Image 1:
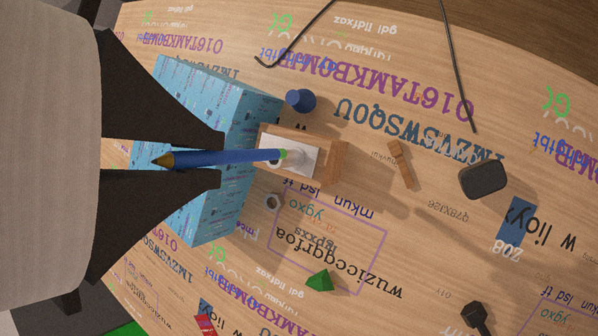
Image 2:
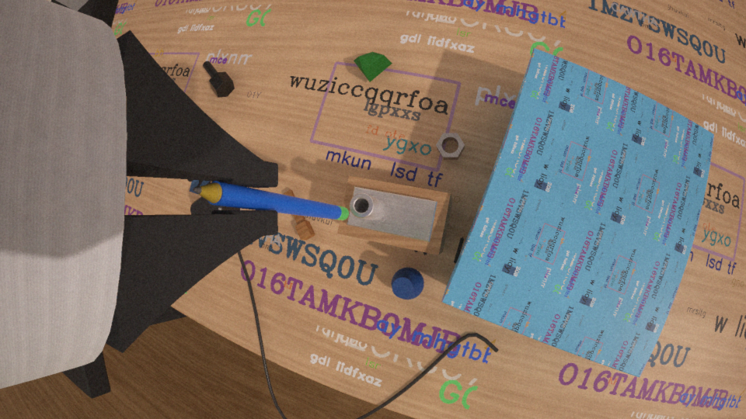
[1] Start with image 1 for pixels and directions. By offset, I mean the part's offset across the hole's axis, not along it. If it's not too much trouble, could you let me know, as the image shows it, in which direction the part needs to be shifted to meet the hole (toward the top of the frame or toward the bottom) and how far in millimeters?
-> Toward the bottom of the frame, 4 mm
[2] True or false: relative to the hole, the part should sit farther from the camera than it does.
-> True
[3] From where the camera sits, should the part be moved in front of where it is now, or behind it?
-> behind
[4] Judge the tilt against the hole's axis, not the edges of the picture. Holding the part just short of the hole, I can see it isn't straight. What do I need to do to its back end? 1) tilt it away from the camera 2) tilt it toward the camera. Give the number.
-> 1
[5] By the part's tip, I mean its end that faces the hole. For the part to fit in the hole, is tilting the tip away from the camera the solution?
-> No
